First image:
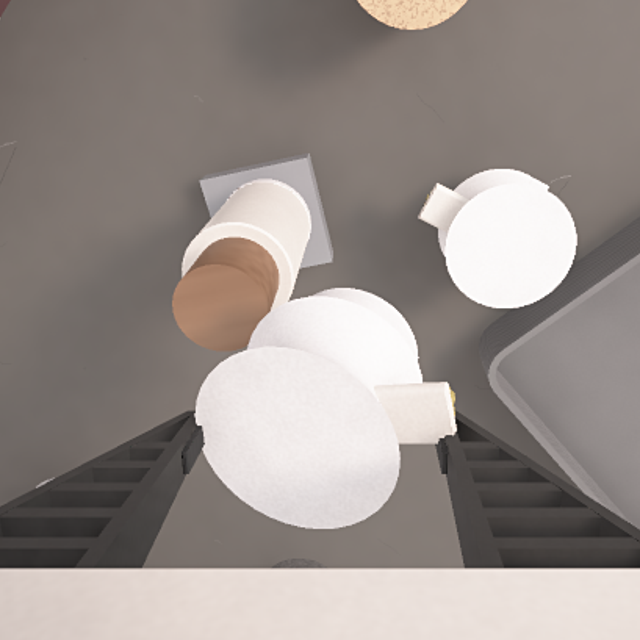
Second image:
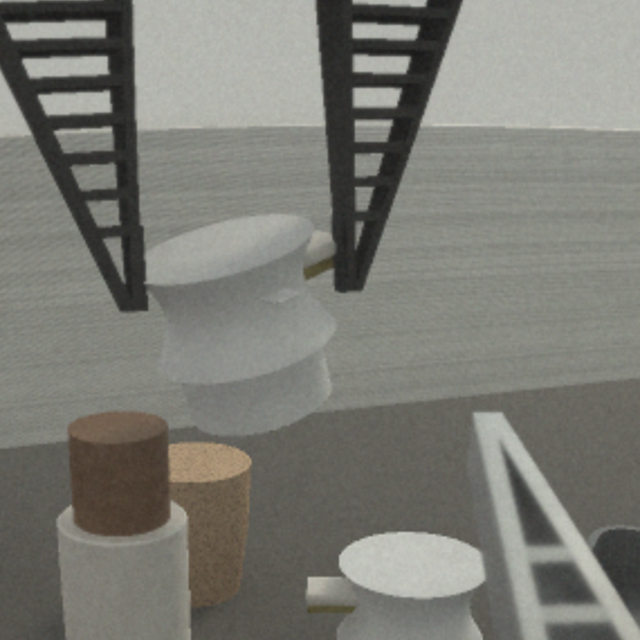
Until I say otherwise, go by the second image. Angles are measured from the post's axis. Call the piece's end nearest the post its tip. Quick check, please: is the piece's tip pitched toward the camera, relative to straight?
No

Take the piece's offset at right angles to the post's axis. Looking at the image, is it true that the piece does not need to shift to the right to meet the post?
Yes

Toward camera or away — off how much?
2.3 mm away from the camera.

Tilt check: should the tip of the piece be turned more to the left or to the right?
left
